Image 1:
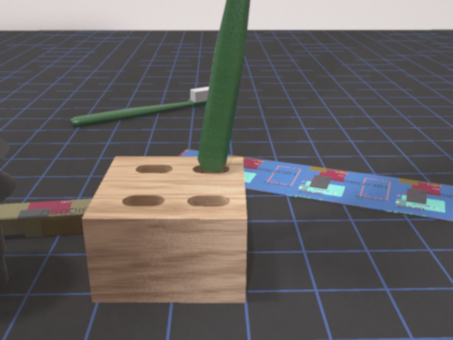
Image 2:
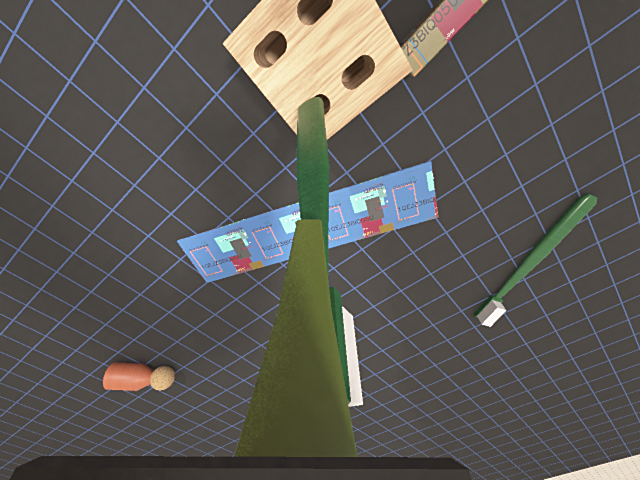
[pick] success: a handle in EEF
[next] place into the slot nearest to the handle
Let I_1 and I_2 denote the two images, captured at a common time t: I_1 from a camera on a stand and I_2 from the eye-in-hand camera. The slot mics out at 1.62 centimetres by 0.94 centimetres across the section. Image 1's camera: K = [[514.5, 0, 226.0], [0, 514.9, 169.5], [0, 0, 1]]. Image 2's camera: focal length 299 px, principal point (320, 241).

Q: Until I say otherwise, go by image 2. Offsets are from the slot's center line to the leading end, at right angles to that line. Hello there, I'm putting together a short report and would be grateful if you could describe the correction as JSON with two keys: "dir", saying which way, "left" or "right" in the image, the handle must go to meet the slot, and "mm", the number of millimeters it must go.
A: {"dir": "right", "mm": 2.3}
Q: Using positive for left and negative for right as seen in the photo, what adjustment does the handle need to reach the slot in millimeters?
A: -2.3 mm
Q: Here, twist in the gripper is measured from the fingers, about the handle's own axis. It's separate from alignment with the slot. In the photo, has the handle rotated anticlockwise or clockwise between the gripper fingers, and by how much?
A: It has rotated 28° anticlockwise between the fingers.
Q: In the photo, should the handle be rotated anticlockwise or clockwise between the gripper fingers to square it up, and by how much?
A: It should be rotated 28° clockwise between the fingers.
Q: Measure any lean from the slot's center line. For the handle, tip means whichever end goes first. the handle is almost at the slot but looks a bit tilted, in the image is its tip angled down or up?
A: its tip is angled up.
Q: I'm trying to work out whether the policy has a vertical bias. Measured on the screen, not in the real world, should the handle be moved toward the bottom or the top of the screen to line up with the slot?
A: Bottom
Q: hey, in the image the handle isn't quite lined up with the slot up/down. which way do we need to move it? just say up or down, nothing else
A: down
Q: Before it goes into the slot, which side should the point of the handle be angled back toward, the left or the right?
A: It should be angled back toward the right.
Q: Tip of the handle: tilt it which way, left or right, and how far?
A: 2° to the right
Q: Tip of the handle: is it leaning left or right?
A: Left.
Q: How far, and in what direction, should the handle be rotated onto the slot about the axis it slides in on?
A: 9 degrees counterclockwise
